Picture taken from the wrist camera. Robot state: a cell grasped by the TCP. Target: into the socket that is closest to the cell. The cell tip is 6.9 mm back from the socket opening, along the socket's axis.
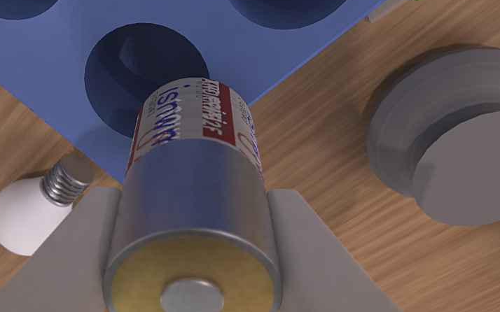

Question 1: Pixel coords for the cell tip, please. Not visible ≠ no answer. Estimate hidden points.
[194, 131]
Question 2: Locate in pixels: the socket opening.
[147, 86]
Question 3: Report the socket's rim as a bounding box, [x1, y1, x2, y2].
[84, 23, 210, 141]
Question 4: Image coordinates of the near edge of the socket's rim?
[156, 24]
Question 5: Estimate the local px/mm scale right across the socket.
3.5
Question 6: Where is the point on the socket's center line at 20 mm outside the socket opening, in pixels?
[137, 120]
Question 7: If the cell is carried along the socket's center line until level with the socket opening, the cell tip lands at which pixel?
[195, 120]
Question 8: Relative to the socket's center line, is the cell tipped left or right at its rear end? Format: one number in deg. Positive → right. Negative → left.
+2
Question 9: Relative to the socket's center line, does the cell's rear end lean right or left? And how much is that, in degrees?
Right, 2 deg
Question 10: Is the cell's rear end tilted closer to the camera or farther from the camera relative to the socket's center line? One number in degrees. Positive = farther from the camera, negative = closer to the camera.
0
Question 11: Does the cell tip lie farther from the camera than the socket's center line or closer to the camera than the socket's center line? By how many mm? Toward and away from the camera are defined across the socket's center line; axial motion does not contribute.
Farther, 7.6 mm
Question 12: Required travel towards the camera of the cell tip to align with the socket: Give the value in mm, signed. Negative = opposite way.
+7.6
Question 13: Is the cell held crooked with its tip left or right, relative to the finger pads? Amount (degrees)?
0 deg
